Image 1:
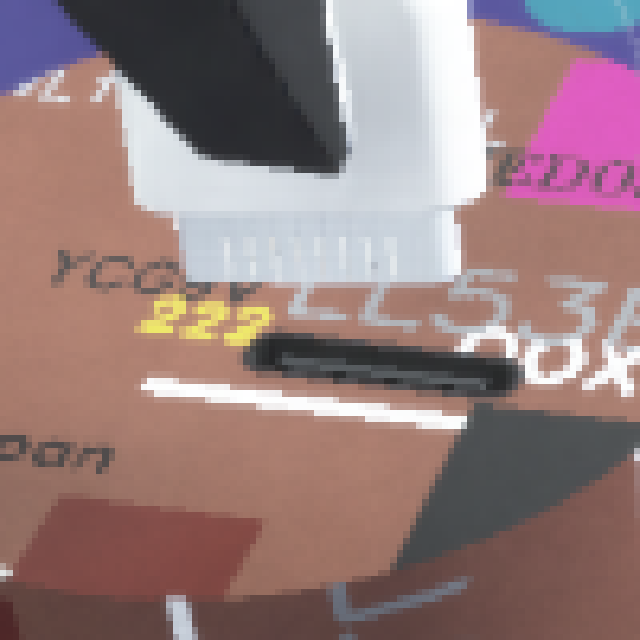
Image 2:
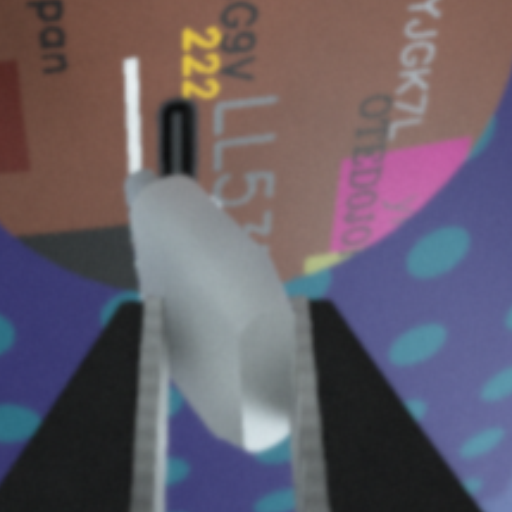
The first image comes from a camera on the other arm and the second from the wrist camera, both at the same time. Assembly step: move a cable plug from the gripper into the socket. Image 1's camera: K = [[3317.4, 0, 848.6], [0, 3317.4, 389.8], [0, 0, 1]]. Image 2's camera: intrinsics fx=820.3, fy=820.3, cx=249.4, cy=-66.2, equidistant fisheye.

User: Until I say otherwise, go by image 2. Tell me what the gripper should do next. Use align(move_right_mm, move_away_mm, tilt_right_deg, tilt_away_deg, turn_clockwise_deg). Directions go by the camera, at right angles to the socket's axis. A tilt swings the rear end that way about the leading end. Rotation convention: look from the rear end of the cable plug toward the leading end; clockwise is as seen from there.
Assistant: align(6.8, 1.8, -17, 3, 2)
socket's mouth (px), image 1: [381, 365]
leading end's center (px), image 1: [322, 275]
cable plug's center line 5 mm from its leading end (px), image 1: [314, 217]
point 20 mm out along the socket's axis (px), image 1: [349, 175]
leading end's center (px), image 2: [147, 243]
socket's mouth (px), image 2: [178, 169]
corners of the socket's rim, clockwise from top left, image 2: [161, 103], [193, 99], [193, 227], [164, 231]
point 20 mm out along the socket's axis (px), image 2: [210, 266]
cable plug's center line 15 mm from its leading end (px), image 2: [204, 312]
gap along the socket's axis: 15 mm
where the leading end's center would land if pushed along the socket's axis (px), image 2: [129, 172]
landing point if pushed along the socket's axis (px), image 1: [348, 416]
